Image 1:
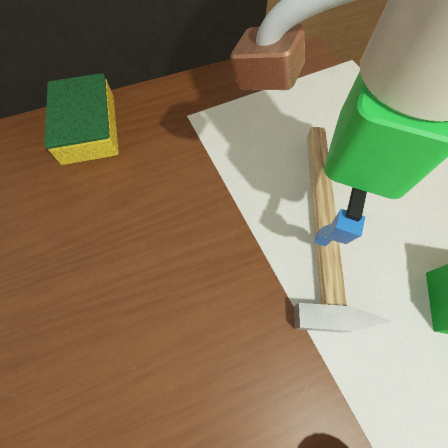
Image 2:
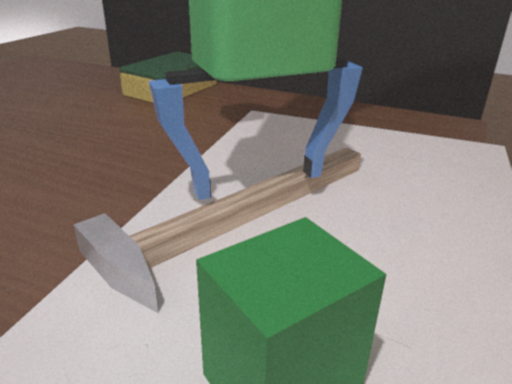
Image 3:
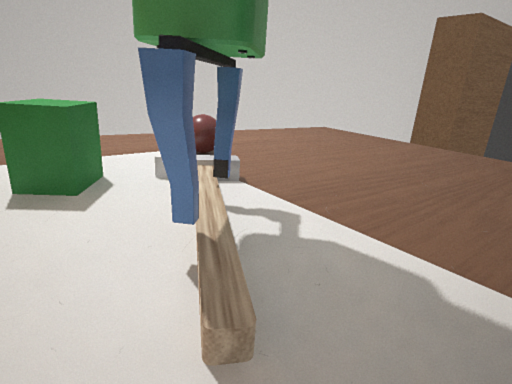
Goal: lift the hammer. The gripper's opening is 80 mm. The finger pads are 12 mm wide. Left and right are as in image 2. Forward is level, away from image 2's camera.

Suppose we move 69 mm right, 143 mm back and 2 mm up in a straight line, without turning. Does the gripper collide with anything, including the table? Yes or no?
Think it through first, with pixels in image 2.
Path of the gripper's tip: (259, 183) to (407, 329)
Height above the table: 23 mm to 25 mm
After 112 mm, a finger hits the block at (289, 275).
Answer: Yes
